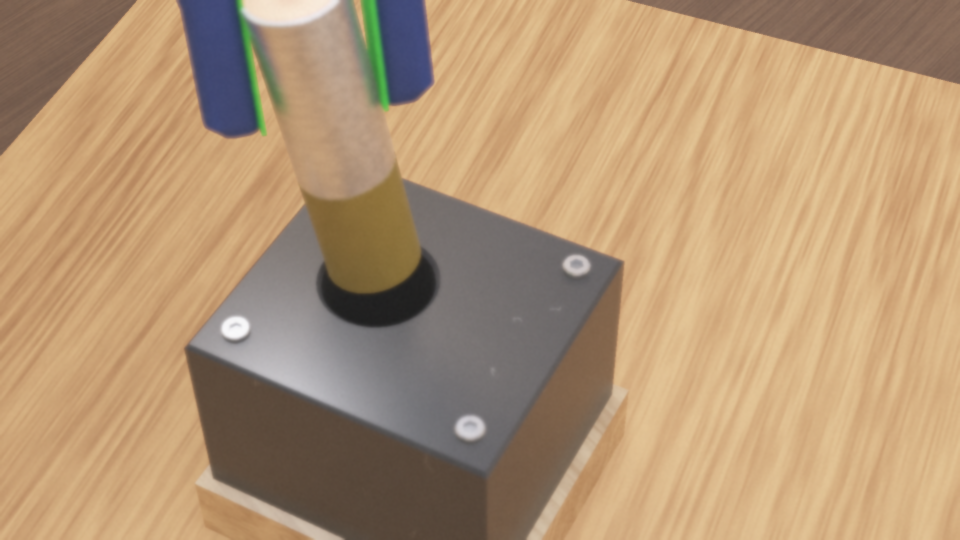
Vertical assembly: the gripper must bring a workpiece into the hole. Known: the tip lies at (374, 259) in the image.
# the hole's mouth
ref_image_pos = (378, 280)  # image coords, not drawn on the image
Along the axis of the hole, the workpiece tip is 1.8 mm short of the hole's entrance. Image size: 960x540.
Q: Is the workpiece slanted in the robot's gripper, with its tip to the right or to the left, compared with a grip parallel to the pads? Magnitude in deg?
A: Right, 8°

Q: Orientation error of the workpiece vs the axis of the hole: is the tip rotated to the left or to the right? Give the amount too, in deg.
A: Right, 9°

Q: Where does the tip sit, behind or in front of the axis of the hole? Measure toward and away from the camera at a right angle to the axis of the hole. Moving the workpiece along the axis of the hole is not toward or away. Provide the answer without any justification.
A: Behind

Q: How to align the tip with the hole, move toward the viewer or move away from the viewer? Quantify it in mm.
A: Toward, 3 mm

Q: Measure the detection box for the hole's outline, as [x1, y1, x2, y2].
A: [321, 238, 435, 324]

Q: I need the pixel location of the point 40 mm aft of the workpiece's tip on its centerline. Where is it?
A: (311, 50)

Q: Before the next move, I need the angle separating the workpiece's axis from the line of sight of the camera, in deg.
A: 46°

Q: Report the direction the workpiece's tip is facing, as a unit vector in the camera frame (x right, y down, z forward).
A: [0.16, 0.69, 0.71]

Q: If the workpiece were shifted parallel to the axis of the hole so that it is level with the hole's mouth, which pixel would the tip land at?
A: (375, 267)

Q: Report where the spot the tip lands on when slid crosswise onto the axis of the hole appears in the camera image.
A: (377, 272)

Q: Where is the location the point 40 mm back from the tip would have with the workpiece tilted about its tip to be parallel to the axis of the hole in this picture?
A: (358, 54)

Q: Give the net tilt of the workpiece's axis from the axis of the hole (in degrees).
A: 9°
